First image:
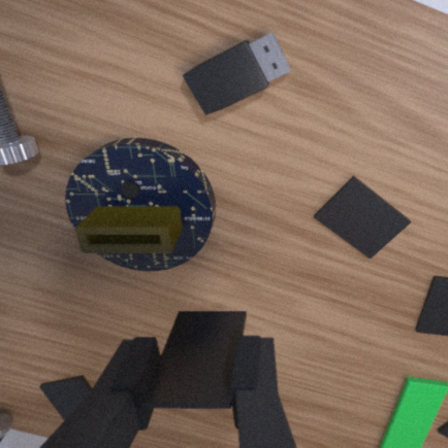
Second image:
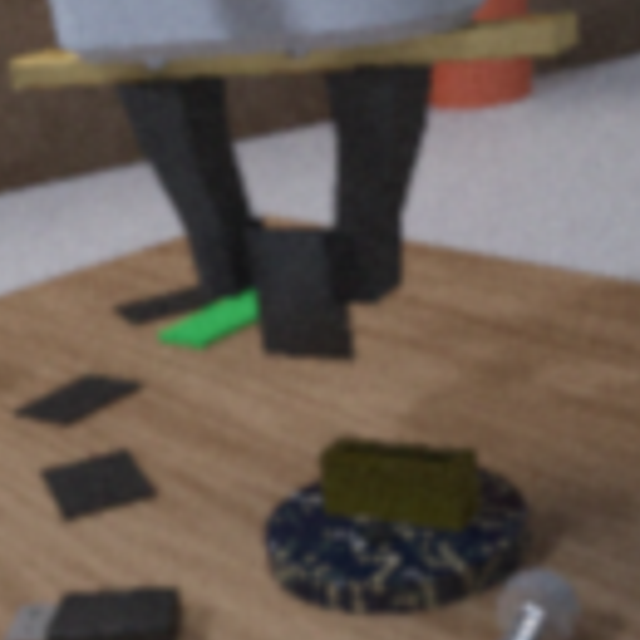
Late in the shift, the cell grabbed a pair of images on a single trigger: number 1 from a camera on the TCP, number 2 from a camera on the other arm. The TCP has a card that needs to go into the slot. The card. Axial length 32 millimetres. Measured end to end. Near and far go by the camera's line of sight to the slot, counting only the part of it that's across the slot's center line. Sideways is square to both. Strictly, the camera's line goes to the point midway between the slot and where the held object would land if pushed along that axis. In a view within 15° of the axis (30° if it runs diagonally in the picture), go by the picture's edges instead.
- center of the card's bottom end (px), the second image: (309, 358)
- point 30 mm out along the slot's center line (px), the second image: (379, 320)

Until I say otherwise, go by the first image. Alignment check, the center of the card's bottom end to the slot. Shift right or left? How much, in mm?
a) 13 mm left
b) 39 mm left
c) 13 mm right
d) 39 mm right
b
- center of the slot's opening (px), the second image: (395, 452)
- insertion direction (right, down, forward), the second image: [0.13, 0.92, 0.38]
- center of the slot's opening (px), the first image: (123, 240)
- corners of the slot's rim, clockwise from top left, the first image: (87, 235), (158, 235), (160, 245), (89, 244)
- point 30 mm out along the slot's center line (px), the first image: (76, 305)

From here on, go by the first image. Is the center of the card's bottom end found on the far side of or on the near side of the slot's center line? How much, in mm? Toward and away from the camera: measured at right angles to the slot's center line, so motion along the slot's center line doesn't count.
far side, 6 mm

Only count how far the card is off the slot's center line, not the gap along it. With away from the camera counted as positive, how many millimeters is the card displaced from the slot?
6 mm
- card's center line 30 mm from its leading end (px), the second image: (292, 236)
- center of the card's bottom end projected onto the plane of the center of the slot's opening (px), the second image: (315, 399)
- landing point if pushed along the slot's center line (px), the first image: (218, 290)
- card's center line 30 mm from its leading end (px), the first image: (188, 398)
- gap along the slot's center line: 11 mm
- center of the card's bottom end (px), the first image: (212, 312)
